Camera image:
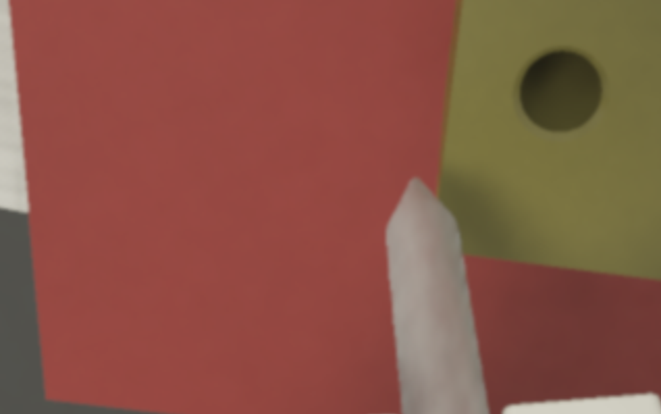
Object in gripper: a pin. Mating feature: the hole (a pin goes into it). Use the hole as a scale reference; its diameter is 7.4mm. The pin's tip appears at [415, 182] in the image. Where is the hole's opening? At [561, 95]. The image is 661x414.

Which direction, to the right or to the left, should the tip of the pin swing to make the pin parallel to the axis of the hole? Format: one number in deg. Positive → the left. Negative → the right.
-6
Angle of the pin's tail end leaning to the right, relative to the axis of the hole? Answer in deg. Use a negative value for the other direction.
6
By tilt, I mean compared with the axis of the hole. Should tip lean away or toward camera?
away
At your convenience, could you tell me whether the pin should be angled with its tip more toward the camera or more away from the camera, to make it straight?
Away
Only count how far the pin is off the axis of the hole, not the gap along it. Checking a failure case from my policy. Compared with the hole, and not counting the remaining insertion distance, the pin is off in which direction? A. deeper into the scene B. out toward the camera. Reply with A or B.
A
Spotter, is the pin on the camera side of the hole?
No
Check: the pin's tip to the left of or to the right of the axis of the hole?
Left
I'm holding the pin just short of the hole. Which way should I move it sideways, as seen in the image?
Right.
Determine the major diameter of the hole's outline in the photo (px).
84
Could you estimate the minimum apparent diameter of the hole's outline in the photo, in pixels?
81
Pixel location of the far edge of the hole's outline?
[558, 135]
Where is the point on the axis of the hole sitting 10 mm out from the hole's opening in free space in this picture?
[564, 143]
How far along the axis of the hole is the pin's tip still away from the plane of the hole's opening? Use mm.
8.2 mm
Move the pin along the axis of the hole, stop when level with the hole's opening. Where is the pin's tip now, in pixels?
[419, 141]
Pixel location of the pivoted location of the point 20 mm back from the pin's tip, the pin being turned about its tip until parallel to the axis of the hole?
[403, 301]
